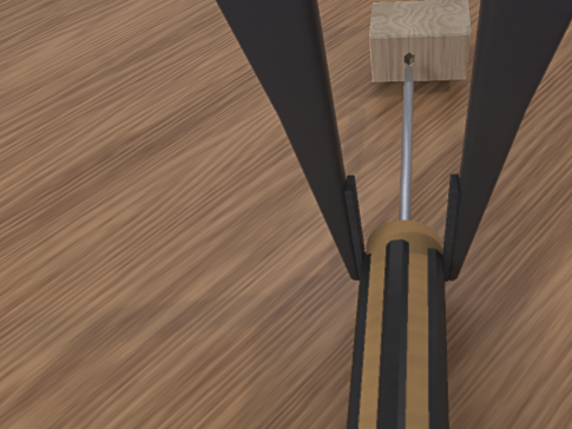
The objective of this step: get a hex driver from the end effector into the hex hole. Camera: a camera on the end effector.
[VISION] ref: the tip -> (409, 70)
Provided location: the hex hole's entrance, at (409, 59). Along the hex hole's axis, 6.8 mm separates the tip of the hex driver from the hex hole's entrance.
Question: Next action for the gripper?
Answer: It's lined up and straight, so guide it straight in.
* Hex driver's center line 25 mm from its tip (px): (407, 115)
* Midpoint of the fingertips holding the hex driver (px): (403, 274)
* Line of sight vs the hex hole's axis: 28°
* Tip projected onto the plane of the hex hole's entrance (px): (409, 58)
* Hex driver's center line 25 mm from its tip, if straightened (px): (407, 115)
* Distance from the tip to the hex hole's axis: 0.3 mm
